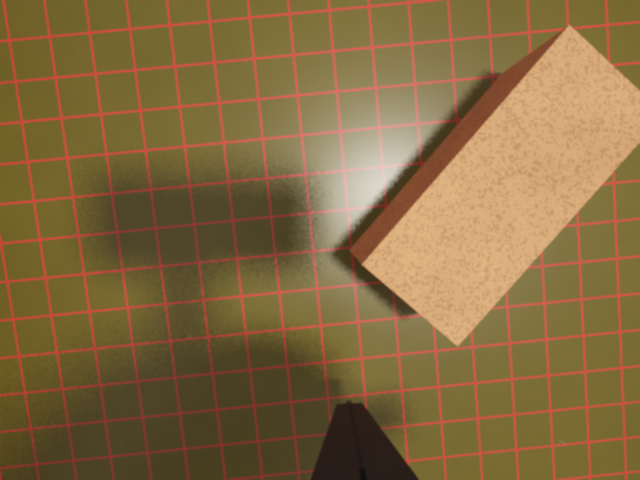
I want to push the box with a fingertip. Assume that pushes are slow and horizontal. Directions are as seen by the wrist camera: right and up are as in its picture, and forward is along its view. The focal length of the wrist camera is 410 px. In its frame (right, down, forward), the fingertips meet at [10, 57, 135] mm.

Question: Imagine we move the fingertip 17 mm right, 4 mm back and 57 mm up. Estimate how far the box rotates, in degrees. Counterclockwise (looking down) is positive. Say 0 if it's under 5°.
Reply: -11

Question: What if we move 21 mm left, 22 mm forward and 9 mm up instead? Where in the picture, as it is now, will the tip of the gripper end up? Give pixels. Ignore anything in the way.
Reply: [290, 365]
